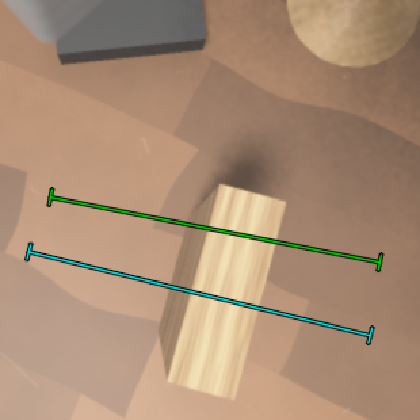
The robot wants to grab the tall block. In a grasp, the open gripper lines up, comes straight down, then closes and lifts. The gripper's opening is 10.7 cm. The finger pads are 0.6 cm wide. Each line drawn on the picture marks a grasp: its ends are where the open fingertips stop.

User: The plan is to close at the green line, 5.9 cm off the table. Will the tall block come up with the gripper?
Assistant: Yes.
